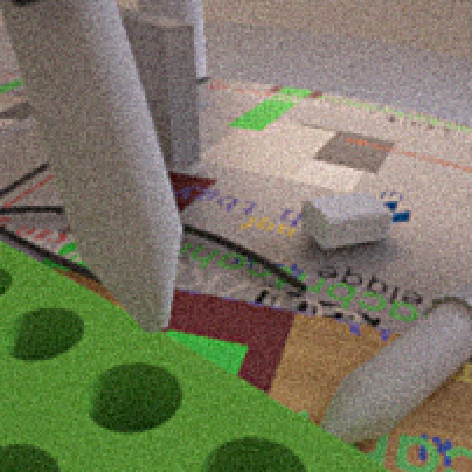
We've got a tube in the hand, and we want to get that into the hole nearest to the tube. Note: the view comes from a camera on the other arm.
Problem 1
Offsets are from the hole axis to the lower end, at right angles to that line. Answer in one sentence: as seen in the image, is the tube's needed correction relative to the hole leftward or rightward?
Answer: Its needed correction is leftward.

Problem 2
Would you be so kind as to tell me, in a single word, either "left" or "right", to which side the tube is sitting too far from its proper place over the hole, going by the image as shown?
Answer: right

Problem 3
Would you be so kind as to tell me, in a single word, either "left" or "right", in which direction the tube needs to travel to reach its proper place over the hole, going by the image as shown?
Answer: left

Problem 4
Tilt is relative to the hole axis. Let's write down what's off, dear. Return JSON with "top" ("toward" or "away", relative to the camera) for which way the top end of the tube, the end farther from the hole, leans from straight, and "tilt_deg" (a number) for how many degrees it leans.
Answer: {"top": "away", "tilt_deg": 18}

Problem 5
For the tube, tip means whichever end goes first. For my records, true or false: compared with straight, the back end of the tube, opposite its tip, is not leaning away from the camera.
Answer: False

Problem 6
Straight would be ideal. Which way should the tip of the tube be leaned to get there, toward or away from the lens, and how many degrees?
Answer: Away from the lens, 18°

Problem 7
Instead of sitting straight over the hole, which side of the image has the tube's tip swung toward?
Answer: Right

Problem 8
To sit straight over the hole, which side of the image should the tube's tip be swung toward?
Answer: Left
